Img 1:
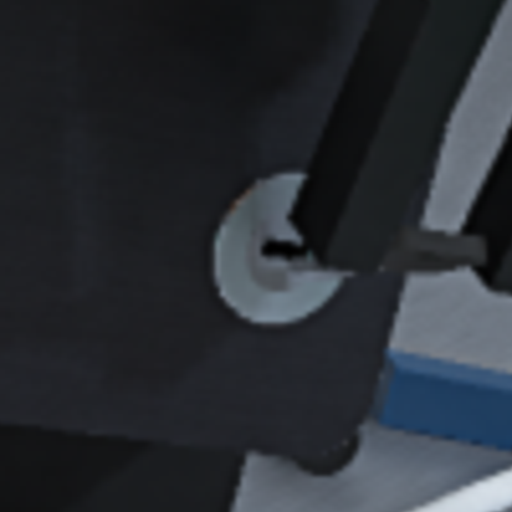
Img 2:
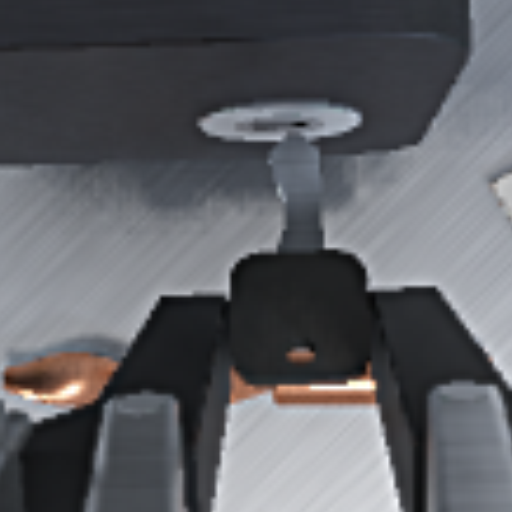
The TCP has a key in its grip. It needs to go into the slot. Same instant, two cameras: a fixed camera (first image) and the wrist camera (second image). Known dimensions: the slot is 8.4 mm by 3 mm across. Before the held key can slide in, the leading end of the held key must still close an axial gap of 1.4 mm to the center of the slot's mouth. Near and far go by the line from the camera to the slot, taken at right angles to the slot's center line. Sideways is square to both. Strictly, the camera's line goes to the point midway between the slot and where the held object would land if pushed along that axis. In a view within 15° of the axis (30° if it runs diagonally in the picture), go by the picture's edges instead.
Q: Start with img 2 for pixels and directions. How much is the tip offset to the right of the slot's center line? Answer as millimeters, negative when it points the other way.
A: 2.0
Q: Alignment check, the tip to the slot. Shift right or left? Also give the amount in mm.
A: Left, 2.0 mm
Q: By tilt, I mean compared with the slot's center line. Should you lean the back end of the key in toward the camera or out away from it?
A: away
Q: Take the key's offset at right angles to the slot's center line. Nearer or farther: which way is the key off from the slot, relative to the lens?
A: Farther
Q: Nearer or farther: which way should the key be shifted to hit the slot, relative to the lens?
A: Nearer
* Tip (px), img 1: [295, 272]
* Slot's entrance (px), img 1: [285, 250]
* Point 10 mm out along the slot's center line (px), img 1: [316, 268]
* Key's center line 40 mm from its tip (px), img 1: [444, 242]
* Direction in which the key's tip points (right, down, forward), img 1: [-0.50, 0.11, 0.86]
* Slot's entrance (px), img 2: [280, 125]
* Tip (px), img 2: [293, 138]
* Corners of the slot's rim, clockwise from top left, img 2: [251, 124], [308, 122], [307, 126], [252, 128]
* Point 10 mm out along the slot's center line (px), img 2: [282, 191]
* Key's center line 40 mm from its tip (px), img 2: [301, 381]
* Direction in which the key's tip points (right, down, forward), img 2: [-0.02, -0.90, 0.44]
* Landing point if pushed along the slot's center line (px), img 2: [293, 129]
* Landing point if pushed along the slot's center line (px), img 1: [291, 270]
